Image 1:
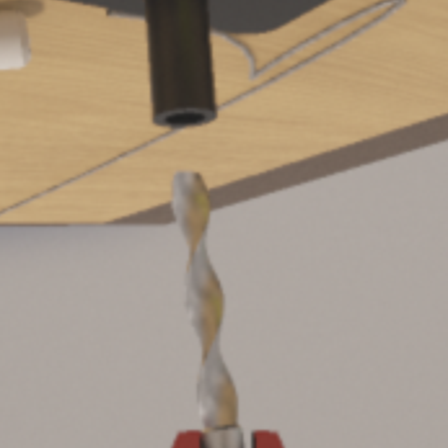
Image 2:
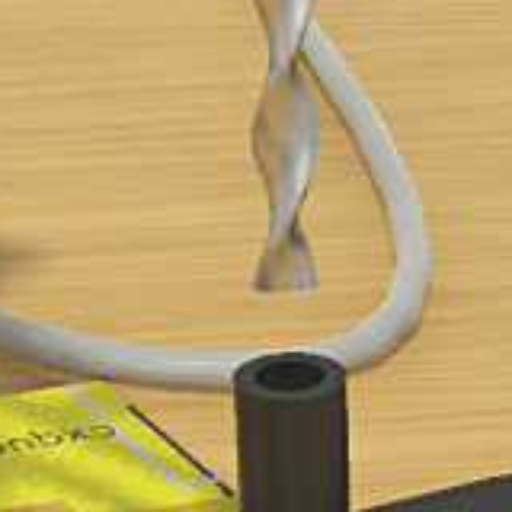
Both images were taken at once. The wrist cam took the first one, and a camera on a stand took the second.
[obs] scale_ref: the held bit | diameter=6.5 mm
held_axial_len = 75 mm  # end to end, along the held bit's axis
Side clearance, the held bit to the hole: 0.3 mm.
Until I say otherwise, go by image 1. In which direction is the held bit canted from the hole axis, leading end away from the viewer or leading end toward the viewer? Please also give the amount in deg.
0 deg
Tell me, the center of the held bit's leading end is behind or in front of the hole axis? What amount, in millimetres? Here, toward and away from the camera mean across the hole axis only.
0 mm
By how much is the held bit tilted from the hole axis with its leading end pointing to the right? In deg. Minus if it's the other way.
-3
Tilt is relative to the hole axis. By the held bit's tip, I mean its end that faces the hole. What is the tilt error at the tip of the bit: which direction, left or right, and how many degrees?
Left, 3°
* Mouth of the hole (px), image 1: (185, 118)
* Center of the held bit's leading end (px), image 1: (187, 173)
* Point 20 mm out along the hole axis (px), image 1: (193, 232)
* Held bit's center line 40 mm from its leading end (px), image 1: (219, 416)
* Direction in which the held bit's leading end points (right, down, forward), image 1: [-0.14, -0.94, 0.30]
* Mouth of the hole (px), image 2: (289, 375)
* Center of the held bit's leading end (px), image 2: (285, 287)
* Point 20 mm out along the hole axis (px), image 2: (282, 191)
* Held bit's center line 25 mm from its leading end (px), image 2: (283, 44)
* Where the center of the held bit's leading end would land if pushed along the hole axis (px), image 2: (288, 376)
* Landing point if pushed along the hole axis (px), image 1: (183, 118)
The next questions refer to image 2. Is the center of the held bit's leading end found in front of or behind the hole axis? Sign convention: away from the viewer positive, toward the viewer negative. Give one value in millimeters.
0
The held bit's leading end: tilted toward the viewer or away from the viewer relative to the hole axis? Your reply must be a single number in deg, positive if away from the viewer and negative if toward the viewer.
-3
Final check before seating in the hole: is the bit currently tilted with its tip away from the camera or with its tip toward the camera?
It is tilted with its tip 3° toward the camera.
